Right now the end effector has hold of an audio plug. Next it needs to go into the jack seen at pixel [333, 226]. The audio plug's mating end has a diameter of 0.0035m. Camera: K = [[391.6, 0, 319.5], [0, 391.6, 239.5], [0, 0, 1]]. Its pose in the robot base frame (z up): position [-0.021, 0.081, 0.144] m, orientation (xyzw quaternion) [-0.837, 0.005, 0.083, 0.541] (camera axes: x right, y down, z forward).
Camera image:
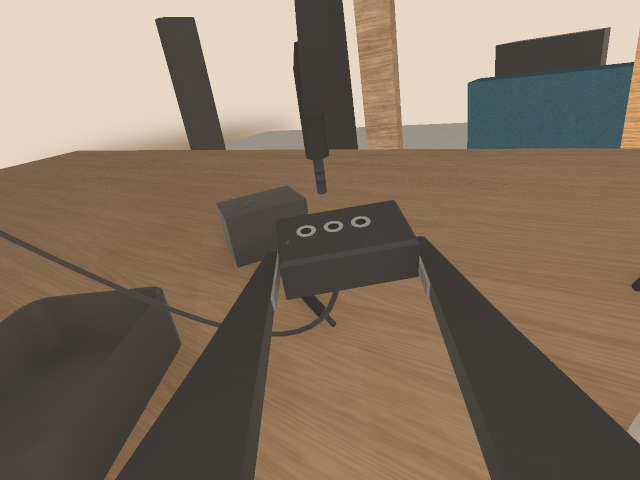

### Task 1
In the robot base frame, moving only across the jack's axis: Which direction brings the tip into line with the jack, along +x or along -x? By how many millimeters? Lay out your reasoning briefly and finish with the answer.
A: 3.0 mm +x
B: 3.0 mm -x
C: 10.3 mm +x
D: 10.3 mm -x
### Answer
Move right ≈ 2.6 mm, along [0.99, 0.10, -0.02]
Move farther from the camera ≈ -4.1 mm, along [-0.10, 0.97, 0.21]
x: 2.6 × 0.99 + -4.1 × -0.1 = 3.0 mm
=> A
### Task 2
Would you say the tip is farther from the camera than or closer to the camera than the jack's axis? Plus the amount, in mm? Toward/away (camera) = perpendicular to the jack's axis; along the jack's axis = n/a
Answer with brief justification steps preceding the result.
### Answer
Tip at (322, 192), jack at (333, 226)
Gap along the axis ≈ 12.0 mm
Pushed straight in, it lands at (325, 221)
Its miss has a component of 6.1 px farther from the camera
Scale that way ≈ 1.5 px/mm
Offset = 6.1 / 1.5 = 4.1 mm
=> 4.1 mm farther
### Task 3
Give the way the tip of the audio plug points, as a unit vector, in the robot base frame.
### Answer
[-0.04, 0.16, -0.99]
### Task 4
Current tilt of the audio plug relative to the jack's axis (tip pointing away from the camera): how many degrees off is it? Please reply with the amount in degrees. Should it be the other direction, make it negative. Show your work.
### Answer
If it were straight, the audio plug would be seen about 61° from end-on
It's seen about 64° from end-on
Its rear end leans 64 - 61 = 3° farther from the camera, so its tip points closer to the camera
=> -3
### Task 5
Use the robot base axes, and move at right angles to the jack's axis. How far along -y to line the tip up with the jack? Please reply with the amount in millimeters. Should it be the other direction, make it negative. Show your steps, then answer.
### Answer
Move right ≈ 2.6 mm, along [0.99, 0.10, -0.02]
Move farther from the camera ≈ -4.1 mm, along [-0.10, 0.97, 0.21]
y: 2.6 × 0.1 + -4.1 × 0.97 = -3.7 mm
=> 3.7
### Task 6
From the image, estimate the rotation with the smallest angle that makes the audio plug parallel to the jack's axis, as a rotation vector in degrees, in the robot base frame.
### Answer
[3, 0, 0]
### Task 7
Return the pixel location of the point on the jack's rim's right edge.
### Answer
(339, 225)
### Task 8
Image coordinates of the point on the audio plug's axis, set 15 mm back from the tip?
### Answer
(317, 152)
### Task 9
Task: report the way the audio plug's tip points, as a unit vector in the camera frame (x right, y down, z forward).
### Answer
[0.12, 0.83, 0.55]
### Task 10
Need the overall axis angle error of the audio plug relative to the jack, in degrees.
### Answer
3
